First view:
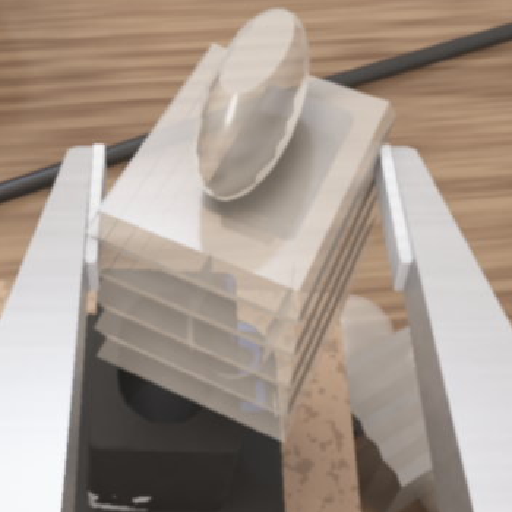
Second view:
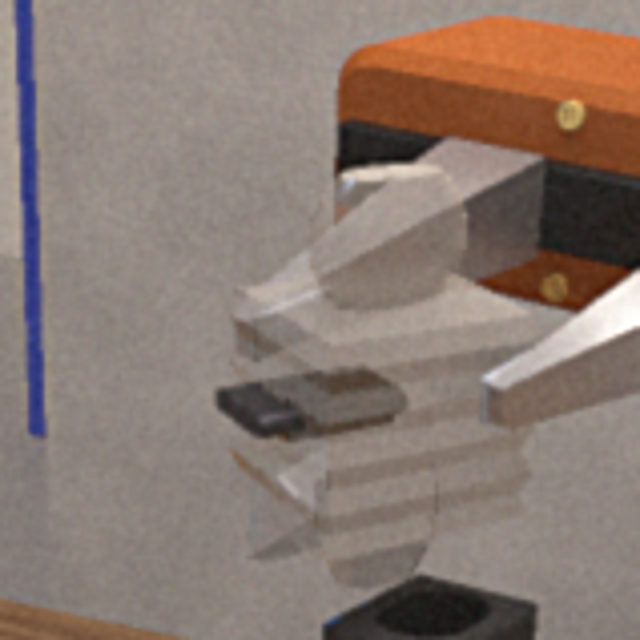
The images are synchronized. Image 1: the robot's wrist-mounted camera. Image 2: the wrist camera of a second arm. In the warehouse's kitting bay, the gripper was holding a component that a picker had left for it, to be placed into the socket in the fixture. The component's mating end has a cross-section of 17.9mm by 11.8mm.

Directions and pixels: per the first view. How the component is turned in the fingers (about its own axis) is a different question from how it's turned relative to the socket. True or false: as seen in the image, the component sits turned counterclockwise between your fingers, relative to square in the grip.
False
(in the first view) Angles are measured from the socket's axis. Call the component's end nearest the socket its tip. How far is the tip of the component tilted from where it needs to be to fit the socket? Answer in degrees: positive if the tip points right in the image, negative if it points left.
+5.1°
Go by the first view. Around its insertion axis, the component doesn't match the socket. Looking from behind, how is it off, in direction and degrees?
Clockwise by 26.3°
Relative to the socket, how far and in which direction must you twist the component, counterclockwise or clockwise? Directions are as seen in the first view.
Twist it 26.3° counterclockwise.
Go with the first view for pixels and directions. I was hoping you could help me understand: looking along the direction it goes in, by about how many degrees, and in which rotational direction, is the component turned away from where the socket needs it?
26.3° clockwise
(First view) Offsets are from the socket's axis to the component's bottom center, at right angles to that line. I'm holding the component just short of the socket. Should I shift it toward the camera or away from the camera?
I should shift it toward the camera.
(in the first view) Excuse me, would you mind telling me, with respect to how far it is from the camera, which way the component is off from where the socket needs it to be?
Too far from the camera
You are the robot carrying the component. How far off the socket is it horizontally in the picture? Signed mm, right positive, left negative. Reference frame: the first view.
+10 mm
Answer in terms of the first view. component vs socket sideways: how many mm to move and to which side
10 mm, left
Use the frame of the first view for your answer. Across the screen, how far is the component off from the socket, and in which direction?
10 mm to the right
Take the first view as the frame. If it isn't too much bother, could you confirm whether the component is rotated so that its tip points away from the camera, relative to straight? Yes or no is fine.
No
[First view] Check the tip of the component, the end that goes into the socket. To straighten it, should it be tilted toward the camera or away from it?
Away from it
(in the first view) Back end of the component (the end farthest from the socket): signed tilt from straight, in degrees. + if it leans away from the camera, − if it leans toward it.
5.9°
